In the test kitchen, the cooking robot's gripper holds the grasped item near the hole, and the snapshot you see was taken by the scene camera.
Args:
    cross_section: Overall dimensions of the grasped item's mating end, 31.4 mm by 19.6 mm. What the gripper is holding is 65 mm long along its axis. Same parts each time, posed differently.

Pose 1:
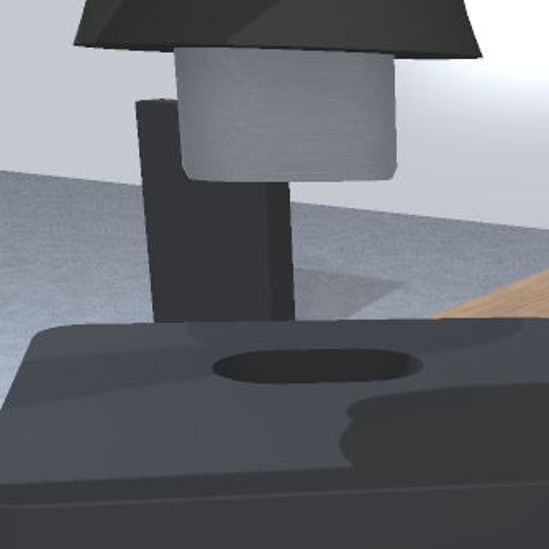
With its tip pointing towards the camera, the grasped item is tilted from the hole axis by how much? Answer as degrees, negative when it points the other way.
4

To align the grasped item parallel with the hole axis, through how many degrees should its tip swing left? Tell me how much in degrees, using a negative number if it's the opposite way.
0

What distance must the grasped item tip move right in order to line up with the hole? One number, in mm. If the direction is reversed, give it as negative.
2.8

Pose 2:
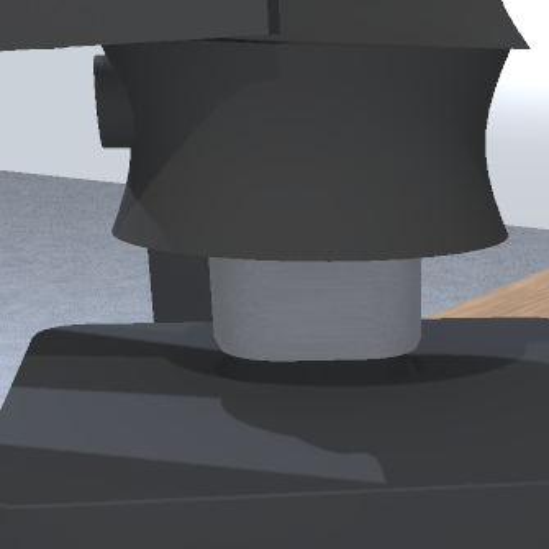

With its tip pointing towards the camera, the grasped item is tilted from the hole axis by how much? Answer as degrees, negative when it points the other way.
0

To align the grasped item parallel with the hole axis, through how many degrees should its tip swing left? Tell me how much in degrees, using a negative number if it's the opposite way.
0

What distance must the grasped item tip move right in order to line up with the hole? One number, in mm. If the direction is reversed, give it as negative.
-0.2

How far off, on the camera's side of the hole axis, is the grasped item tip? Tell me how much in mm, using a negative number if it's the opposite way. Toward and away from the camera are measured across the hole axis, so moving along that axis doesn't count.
0.0

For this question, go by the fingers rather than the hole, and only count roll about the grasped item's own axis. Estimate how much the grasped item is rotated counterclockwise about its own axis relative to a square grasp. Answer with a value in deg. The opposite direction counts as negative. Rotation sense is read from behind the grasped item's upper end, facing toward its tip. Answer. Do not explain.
22

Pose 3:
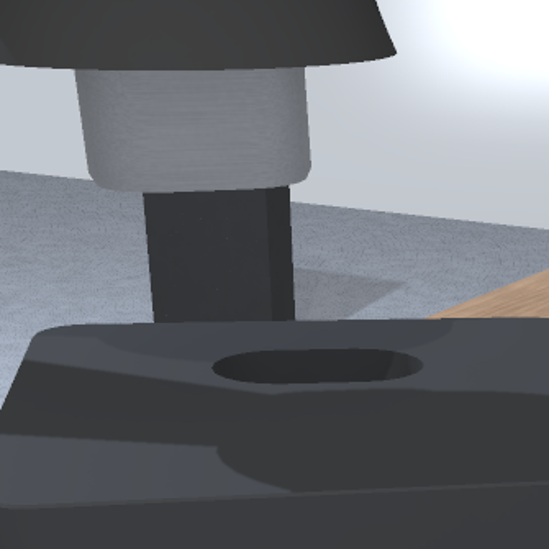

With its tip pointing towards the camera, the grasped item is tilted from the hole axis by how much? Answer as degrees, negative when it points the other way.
-2

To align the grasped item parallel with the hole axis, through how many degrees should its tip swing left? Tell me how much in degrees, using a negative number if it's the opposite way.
2

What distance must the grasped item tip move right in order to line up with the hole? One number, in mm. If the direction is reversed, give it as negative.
15.6

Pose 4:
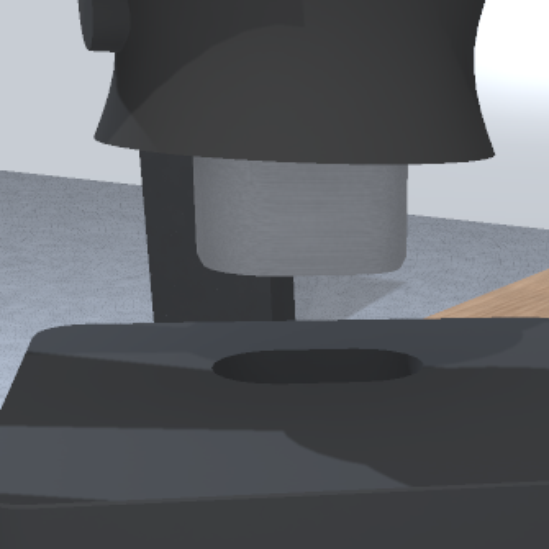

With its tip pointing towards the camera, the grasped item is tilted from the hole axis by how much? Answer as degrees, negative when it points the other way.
1

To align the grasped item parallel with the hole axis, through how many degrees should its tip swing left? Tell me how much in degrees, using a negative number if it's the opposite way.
-2

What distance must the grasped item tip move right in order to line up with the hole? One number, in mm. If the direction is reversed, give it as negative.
1.7

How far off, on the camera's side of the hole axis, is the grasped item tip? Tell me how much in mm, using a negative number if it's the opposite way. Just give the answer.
-1.1

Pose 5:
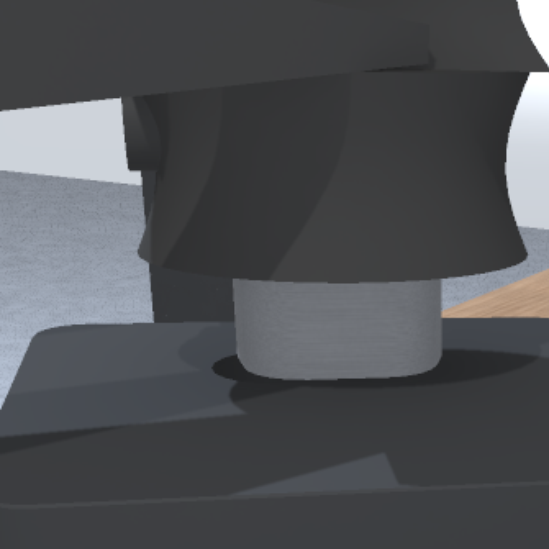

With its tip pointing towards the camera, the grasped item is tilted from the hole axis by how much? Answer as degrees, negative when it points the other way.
0

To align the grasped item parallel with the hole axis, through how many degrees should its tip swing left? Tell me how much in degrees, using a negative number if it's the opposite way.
0

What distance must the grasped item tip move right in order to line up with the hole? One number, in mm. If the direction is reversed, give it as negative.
-3.4

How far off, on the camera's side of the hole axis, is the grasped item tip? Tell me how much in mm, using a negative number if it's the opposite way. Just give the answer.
-0.8

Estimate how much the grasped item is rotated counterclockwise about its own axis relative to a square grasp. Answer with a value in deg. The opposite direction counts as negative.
-24

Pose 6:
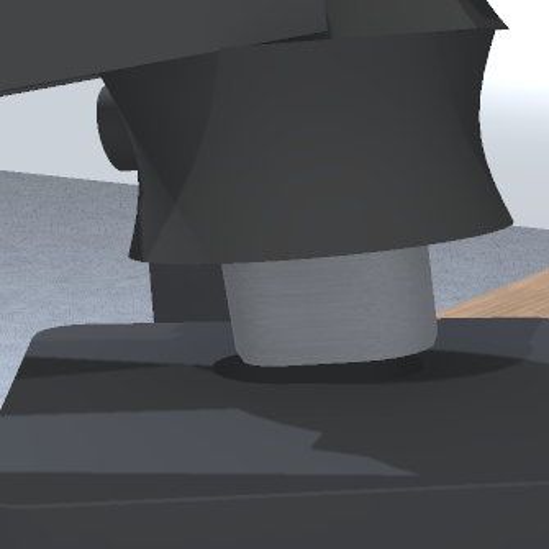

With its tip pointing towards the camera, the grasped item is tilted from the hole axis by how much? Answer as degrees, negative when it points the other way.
3

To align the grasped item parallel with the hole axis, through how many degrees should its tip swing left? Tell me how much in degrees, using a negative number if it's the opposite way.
6

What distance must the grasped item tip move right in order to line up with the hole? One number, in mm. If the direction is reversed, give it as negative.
-3.1

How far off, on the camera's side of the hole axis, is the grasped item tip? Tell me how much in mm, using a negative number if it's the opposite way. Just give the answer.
-0.2

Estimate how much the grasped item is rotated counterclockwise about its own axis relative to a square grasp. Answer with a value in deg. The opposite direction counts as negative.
-20
